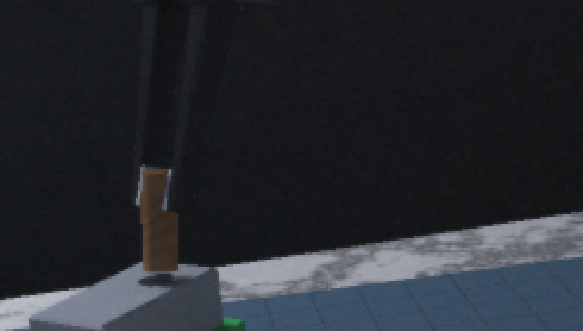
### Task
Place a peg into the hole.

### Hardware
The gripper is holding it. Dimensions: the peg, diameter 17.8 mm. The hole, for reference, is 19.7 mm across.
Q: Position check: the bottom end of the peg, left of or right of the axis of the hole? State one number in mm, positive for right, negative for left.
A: 2
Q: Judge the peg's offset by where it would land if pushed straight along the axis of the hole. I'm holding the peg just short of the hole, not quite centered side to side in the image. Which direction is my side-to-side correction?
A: Leftward.
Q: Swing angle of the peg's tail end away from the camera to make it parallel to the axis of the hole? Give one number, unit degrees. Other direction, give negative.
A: -9
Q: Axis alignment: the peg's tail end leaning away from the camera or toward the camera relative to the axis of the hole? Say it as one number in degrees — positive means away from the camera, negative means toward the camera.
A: 9
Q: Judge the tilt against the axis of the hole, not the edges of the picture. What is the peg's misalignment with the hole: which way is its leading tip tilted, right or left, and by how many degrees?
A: Left, 6 degrees
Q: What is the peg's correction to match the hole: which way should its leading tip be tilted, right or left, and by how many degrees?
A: Right, 6 degrees
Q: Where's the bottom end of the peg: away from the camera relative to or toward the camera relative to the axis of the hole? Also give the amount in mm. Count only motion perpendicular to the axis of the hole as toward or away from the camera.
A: Hard to tell from this view: somewhere between 11 mm toward and 6 mm away. A closer look or another angle would help.
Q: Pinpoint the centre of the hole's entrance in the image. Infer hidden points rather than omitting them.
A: (157, 280)
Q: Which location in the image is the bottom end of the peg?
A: (161, 270)
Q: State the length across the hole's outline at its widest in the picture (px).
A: 39 px
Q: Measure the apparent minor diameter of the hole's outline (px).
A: 12 px
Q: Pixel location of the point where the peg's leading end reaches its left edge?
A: (143, 270)
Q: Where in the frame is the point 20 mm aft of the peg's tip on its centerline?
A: (160, 229)
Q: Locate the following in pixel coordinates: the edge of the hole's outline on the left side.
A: (138, 282)
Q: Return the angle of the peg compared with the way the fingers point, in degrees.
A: 11°
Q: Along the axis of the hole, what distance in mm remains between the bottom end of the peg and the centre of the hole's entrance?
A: 5 mm
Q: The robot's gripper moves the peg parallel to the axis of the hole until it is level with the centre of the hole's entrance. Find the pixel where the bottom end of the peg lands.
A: (162, 280)
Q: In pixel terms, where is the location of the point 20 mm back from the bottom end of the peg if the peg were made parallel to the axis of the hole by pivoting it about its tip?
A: (156, 230)
